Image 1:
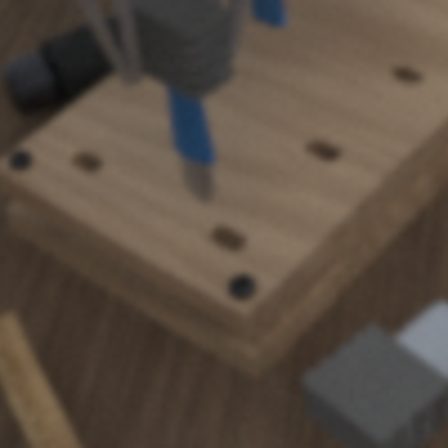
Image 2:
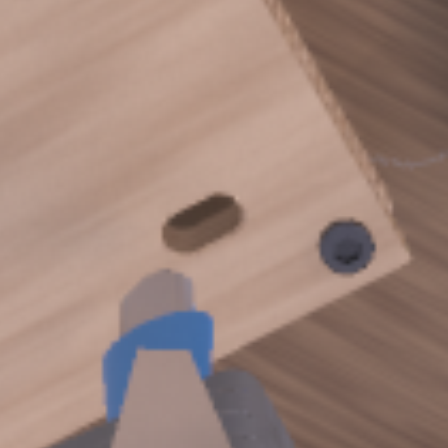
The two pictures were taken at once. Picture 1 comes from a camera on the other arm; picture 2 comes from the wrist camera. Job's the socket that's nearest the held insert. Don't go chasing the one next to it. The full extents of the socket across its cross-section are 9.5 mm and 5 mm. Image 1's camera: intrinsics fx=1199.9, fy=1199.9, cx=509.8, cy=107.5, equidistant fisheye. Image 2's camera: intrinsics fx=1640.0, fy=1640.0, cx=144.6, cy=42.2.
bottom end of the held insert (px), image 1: [203, 199]
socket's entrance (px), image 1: [226, 237]
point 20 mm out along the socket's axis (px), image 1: [215, 170]
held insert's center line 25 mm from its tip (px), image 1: [187, 111]
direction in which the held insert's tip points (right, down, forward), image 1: [-0.04, 0.77, 0.63]
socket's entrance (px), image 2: [201, 225]
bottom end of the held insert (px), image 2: [156, 280]
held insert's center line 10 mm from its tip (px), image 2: [157, 323]
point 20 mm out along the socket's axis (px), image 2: [208, 308]
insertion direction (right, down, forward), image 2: [0.00, -0.31, 0.95]
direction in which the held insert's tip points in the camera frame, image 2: [0.00, -0.31, 0.95]
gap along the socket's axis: 8 mm
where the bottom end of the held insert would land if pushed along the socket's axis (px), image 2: [156, 247]
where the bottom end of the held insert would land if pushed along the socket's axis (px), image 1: [208, 226]
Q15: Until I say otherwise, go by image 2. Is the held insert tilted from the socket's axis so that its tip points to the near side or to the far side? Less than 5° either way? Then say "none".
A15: none
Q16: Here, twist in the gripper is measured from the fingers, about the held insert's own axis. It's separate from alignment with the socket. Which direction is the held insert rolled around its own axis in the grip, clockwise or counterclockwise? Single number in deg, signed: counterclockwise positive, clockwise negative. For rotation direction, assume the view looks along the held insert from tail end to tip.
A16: 30
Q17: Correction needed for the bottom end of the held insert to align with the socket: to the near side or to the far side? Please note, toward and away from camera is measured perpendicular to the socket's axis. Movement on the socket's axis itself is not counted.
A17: near side
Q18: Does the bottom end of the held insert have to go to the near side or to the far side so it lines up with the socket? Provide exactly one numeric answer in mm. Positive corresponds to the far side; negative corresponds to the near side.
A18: -2
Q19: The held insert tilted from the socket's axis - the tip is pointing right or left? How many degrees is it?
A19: 0°
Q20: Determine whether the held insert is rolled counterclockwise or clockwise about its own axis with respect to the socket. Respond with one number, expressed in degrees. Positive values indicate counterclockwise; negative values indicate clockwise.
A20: -3
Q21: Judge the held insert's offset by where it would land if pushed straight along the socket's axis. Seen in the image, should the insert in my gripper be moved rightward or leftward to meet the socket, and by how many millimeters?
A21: Rightward, 5 mm
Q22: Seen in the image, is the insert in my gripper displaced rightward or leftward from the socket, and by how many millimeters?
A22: Leftward, 5 mm
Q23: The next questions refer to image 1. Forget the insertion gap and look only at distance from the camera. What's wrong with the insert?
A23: Too far from the camera.
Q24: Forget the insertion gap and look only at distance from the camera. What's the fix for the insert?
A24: Move it toward the camera.
